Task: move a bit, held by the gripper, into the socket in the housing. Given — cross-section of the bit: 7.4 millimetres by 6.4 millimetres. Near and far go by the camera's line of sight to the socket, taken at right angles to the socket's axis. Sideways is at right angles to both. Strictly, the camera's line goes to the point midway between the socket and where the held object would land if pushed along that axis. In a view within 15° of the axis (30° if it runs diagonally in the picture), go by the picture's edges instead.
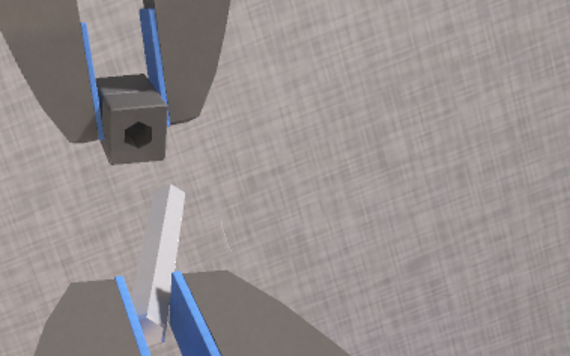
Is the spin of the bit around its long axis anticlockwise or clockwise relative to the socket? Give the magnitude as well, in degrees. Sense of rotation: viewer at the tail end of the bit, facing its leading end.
Clockwise, 2.6°

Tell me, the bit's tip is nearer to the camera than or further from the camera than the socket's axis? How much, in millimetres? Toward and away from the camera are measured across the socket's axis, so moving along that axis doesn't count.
Further, 4.1 mm

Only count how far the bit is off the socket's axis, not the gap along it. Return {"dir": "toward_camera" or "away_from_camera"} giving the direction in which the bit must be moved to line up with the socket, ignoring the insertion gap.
{"dir": "toward_camera"}

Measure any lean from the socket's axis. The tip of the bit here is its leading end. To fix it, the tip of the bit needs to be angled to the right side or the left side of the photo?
It needs to be angled to the left side.
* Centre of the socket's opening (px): (138, 135)
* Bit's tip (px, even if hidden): (169, 197)
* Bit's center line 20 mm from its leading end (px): (160, 248)
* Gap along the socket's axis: 25.1 mm
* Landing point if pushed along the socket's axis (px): (143, 149)
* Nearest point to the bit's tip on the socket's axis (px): (163, 182)
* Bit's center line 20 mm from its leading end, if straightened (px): (196, 246)
